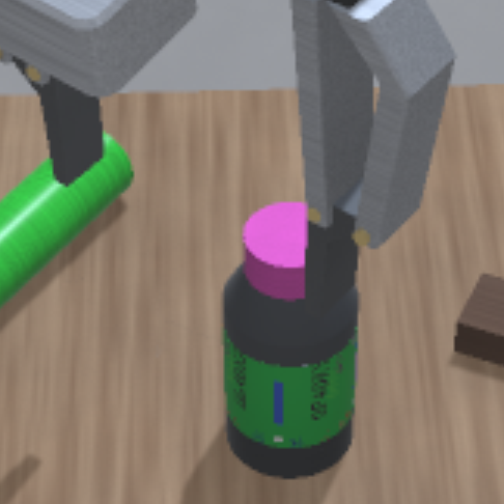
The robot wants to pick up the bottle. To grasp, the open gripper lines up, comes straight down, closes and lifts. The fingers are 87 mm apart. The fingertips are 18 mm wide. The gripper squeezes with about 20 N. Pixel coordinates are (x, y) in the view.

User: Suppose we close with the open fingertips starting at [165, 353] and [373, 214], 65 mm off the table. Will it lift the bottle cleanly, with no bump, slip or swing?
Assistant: Yes.
